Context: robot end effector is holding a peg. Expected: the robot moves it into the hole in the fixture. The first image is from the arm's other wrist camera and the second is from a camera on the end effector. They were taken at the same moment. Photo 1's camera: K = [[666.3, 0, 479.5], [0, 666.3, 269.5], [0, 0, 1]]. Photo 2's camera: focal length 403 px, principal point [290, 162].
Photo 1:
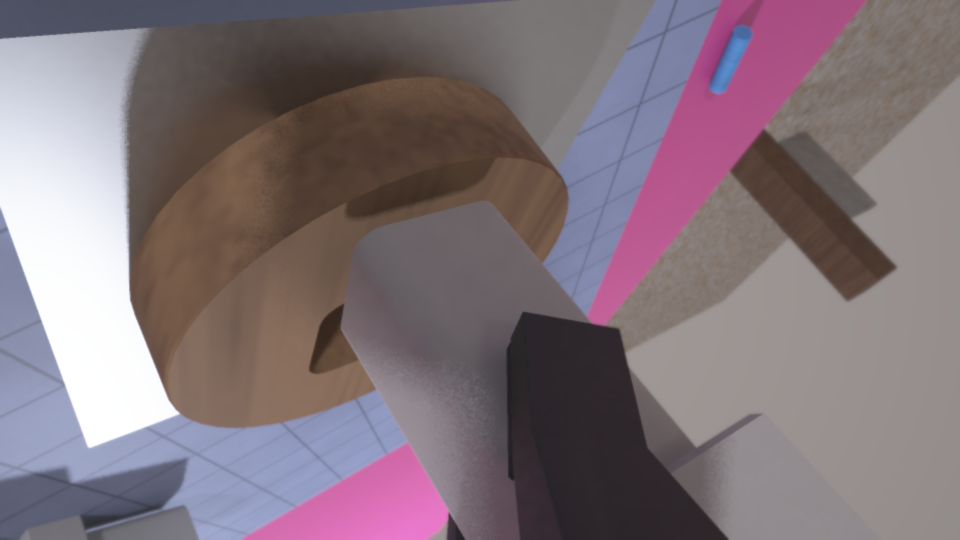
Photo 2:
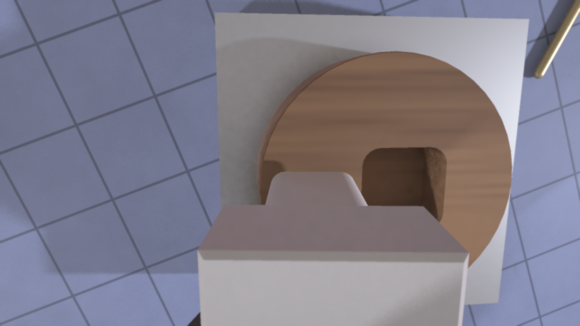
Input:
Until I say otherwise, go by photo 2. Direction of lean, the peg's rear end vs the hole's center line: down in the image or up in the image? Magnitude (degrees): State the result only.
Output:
1° down
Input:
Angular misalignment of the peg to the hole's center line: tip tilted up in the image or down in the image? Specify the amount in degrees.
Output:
1° up
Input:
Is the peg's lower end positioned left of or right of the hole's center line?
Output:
Left
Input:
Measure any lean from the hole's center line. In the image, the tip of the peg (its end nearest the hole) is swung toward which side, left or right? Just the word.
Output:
right
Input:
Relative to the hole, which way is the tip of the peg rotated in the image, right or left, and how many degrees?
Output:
Right, 8 degrees
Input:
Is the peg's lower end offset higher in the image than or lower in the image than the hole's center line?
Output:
Lower
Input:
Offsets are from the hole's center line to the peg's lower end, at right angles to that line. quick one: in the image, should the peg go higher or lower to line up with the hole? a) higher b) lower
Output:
a
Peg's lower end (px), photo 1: [417, 270]
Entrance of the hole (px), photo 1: [379, 324]
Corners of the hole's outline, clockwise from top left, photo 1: [323, 308], [456, 265], [421, 336], [305, 380]
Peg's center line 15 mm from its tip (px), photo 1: [464, 335]
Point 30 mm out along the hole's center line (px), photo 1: [447, 446]
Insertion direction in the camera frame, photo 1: [-0.51, -0.78, 0.37]
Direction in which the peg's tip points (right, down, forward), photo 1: [-0.54, -0.70, 0.48]
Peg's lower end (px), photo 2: [312, 212]
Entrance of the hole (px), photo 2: [403, 190]
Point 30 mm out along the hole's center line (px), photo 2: [446, 218]
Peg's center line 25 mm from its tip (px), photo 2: [315, 243]
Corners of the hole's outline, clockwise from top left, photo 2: [362, 148], [448, 146], [441, 230], [359, 233]
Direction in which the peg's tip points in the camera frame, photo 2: [0.02, -0.20, 0.98]
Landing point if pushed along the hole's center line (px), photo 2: [308, 204]
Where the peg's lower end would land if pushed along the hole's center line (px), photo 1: [396, 234]
